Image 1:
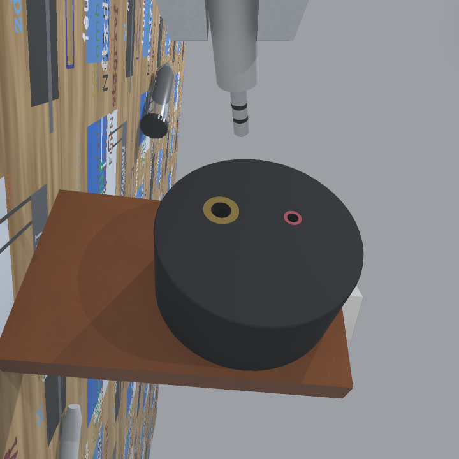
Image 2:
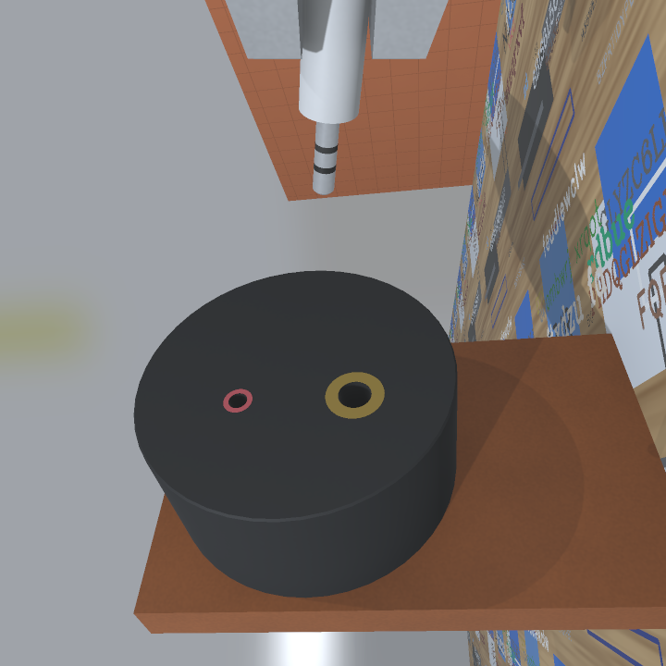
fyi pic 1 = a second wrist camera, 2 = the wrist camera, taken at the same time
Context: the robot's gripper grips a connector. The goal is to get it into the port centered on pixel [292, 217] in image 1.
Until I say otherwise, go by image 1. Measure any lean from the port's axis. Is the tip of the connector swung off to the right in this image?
Yes.

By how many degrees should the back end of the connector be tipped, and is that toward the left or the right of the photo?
11°, toward the right.

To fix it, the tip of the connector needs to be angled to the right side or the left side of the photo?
It needs to be angled to the left side.

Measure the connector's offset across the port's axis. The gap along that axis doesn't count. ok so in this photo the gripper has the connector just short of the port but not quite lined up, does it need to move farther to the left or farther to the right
farther to the right

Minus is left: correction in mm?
19.6 mm

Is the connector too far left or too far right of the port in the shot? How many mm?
Left, 19.6 mm

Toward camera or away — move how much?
14.8 mm away from the camera.

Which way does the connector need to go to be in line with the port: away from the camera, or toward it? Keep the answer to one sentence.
It needs to go away from the camera.

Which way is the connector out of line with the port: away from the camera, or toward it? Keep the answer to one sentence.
It is out of line toward the camera.
